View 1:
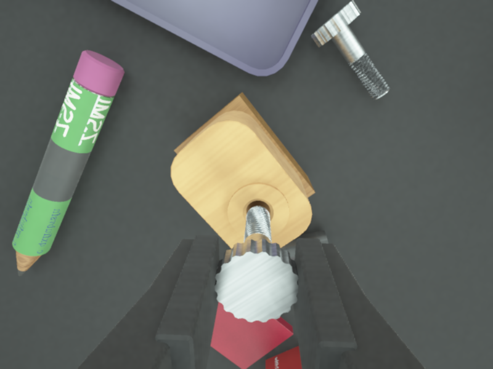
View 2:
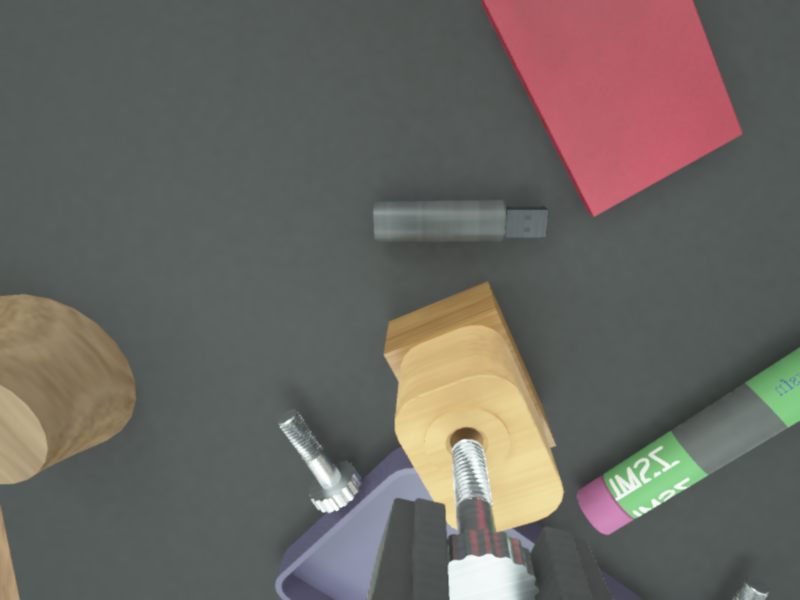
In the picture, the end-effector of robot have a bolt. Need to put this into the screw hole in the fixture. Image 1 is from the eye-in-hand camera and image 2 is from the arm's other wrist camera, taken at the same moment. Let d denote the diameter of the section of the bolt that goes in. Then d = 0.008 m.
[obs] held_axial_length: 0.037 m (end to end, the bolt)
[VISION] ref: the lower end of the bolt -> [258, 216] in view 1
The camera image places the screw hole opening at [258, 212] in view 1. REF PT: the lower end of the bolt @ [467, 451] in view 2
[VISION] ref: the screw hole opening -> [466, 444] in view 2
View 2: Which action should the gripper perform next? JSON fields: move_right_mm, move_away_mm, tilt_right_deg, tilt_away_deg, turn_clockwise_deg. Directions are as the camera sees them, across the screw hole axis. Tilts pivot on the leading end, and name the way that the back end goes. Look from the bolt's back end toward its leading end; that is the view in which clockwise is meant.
{"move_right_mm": 0.0, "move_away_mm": 0.0, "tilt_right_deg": 0, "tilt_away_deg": 0, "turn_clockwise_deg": 0}
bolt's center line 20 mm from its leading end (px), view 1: [257, 248]
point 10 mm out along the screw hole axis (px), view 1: [258, 226]
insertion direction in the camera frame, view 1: [0.04, -0.34, 0.94]
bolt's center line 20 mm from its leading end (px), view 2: [475, 517]
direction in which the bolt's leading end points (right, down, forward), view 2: [0.05, -0.40, 0.91]
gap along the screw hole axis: 2.6 mm
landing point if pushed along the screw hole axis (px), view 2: [466, 444]
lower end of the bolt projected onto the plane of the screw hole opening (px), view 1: [258, 212]
